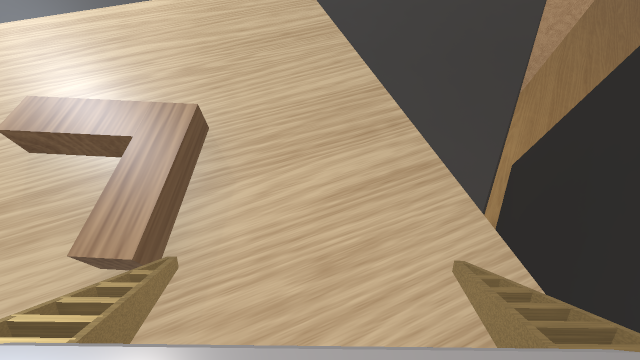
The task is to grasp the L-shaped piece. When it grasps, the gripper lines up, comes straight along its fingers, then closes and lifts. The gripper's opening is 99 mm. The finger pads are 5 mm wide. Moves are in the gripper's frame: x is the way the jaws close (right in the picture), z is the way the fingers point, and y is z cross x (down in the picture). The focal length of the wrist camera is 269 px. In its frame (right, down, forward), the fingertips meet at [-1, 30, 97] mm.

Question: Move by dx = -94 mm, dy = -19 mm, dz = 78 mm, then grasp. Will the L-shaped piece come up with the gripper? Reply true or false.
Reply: true

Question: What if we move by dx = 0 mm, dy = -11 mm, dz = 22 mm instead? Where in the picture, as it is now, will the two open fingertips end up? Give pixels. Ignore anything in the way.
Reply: [201, 208] and [434, 211]

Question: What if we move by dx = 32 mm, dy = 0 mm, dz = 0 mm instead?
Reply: [268, 263] and [541, 267]

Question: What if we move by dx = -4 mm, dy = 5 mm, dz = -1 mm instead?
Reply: [166, 275] and [440, 279]

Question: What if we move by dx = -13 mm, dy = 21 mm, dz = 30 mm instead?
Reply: [189, 261] and [391, 264]

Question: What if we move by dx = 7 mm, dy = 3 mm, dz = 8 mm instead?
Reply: [207, 257] and [460, 260]
